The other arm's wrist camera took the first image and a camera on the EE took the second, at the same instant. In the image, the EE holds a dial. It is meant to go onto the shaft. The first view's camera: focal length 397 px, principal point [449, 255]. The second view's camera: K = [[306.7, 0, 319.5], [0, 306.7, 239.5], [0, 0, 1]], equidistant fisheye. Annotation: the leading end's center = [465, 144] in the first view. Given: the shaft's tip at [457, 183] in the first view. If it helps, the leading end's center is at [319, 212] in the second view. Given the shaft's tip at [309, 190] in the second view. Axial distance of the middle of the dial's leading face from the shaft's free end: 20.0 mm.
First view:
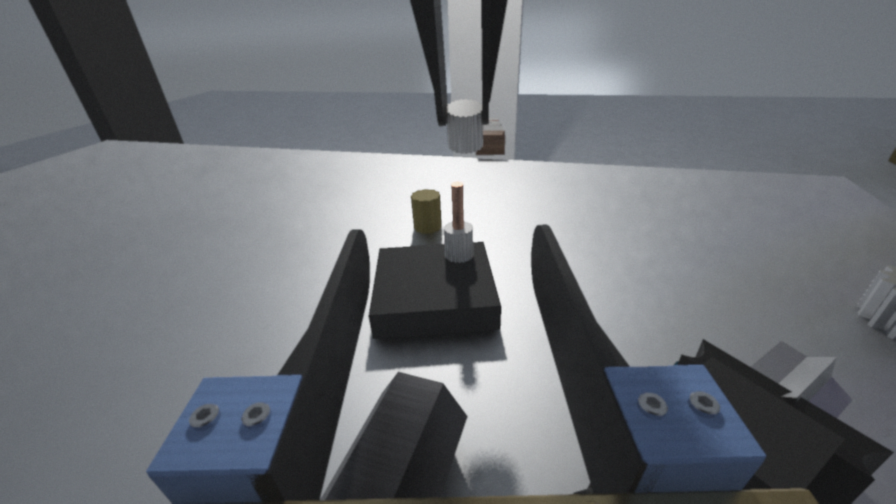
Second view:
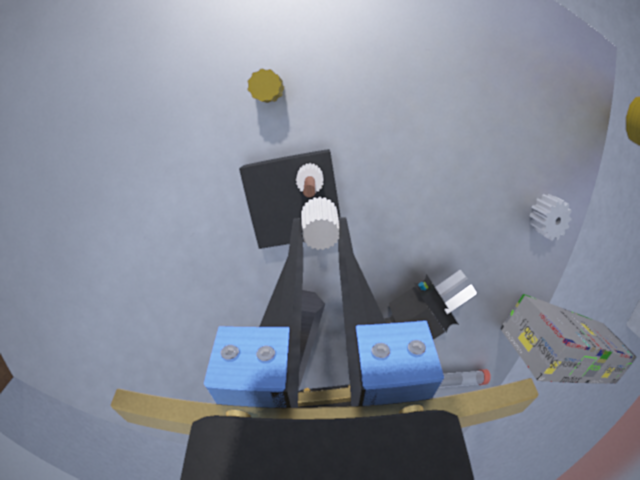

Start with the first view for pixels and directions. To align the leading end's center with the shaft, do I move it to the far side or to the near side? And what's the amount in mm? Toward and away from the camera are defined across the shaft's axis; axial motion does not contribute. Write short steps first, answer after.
The first view: leading end at [465, 144], shaft at [457, 183]
The second view: leading end at [319, 212], shaft at [309, 190]
Let g be the gap along the axis, d the offset away from the first view's camera, and s the offset to the right in the first view
s ≈ 4.1 mm
In the first view it looks 16.5 mm out along the axis: 0.92 g + 0.38 d = 16.5
In the second view it looks 9.3 mm out along the axis: 0.24 g - 0.96 d - 0.13 s = 9.3
Solving: g = 20.1 mm, d = -5.2 mm
So: Far side, 5.2 mm

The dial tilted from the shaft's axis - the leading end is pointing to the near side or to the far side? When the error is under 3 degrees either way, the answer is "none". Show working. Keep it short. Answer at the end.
If it were straight, the dial would be seen about 73° from end-on
It's seen about 59° from end-on
Its rear end leans 73 - 59 = 14° to the near side, so its leading end points to the far side
So: Far side

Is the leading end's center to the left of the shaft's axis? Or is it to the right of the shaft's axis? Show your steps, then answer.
Leading end at [465, 144], shaft at [457, 183]
Gap along the axis ≈ 20.0 mm
Pushed straight on, it lands at [466, 187]
Its miss has a component of 8.8 px right
Scale that way ≈ 2.16 px/mm
Offset = 8.8 / 2.16 = 4.1 mm
So: Right
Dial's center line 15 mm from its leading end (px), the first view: [464, 111]
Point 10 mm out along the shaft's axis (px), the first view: [456, 163]
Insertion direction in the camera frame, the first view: [0.04, 0.84, 0.54]
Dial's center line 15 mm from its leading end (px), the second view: [320, 232]
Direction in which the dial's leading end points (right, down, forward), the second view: [-0.04, -0.59, 0.80]
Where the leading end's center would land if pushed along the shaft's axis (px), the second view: [318, 200]
